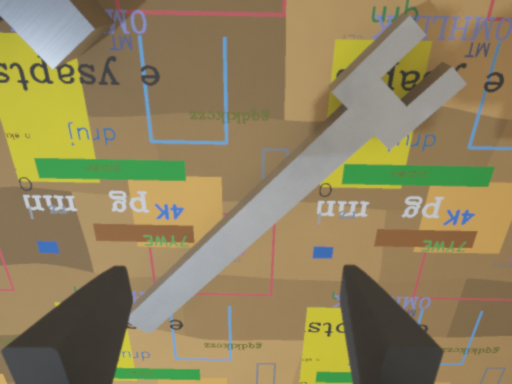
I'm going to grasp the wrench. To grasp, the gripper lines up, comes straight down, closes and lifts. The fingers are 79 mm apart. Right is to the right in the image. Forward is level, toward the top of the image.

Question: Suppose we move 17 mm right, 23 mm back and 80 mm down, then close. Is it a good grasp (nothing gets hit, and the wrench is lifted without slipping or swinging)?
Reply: No
